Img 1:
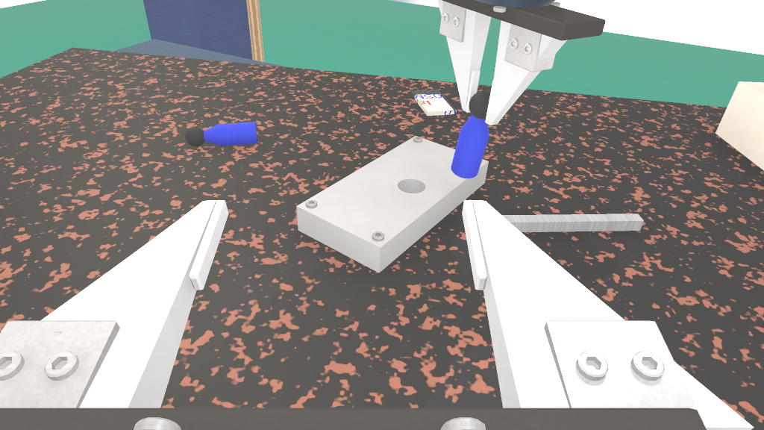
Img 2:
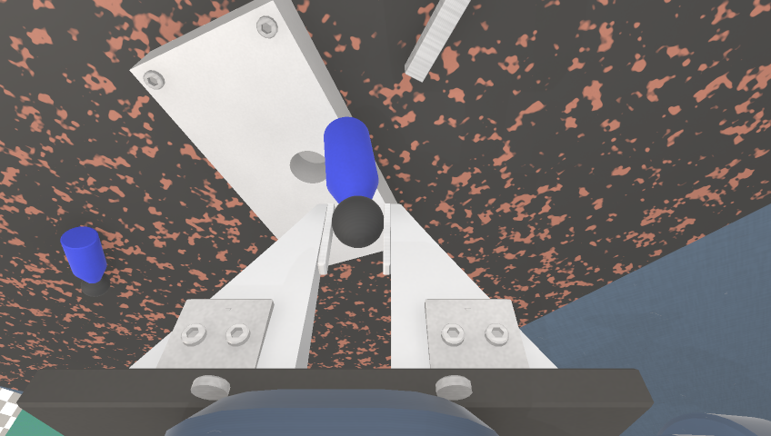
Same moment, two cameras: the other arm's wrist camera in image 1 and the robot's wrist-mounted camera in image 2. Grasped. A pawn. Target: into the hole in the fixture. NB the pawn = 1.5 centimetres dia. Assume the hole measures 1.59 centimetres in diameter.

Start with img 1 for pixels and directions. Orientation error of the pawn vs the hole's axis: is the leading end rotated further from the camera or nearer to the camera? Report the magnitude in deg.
Further, 7°
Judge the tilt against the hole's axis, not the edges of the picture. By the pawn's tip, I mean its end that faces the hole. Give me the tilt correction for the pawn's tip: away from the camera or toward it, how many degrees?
Toward the camera, 7°
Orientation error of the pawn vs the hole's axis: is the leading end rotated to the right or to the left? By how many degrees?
Left, 5°
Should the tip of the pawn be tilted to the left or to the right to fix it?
The tip should be tilted to the right.
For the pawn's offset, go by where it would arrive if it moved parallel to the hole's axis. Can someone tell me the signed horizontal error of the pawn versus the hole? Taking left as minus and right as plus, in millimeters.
+28.0 mm
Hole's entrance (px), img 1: (411, 186)
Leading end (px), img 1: (464, 170)
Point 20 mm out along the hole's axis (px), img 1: (414, 154)
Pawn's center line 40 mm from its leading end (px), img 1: (482, 106)
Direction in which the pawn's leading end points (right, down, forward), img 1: [-0.11, 0.74, 0.67]
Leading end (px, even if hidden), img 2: (346, 136)
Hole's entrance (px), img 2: (310, 167)
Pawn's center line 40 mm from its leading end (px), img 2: (357, 220)
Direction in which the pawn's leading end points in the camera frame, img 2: [-0.15, -0.68, 0.71]
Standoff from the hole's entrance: 12.8 mm
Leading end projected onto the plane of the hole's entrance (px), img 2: (349, 116)
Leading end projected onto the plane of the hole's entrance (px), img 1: (461, 190)
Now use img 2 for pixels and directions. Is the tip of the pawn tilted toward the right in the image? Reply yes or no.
no
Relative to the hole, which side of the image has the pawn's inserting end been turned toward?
Left
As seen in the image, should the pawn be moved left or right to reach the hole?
Left
